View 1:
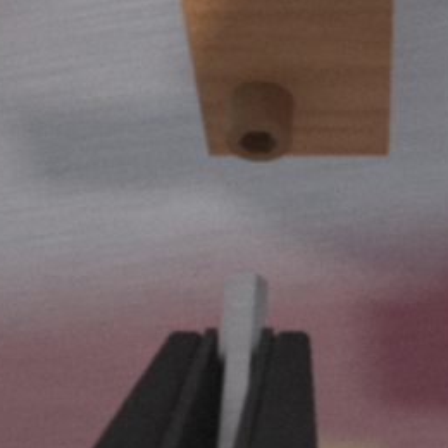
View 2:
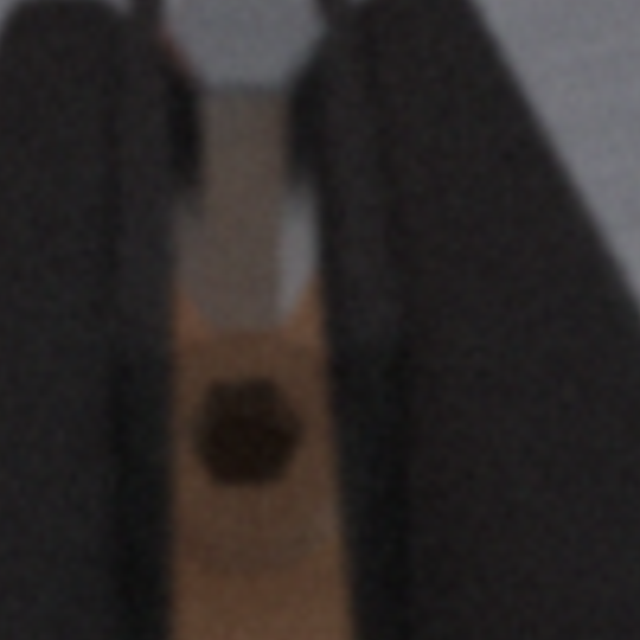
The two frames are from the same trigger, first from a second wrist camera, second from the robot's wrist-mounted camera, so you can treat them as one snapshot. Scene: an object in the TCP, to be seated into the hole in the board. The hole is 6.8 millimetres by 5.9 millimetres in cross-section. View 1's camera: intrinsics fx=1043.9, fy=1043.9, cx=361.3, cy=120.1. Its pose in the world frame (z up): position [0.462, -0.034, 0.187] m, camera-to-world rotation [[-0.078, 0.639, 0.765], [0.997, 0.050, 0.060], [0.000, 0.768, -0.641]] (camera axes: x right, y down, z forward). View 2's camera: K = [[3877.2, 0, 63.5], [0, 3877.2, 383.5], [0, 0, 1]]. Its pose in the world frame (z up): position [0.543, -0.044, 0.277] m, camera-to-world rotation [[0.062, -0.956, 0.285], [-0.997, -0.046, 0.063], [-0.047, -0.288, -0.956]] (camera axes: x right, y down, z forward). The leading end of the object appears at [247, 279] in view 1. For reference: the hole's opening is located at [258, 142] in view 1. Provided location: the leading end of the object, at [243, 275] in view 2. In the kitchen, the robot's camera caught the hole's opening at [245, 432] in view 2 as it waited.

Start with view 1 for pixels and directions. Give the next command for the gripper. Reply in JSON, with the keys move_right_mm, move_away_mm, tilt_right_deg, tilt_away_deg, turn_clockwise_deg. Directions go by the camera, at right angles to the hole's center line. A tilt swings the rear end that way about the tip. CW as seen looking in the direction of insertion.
{"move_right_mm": 0.0, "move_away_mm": 0.0, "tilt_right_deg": 0, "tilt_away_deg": 0, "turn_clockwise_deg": 0}

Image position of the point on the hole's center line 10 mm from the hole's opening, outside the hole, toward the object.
[254, 190]

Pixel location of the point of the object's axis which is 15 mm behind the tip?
[239, 371]

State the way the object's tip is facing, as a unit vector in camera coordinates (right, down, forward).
[0.00, -0.77, 0.64]

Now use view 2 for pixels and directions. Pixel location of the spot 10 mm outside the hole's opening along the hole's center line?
[244, 377]

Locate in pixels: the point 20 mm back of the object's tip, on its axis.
[242, 124]

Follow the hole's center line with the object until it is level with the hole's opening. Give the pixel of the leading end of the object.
[245, 432]

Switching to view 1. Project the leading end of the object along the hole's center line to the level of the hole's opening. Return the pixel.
[258, 142]
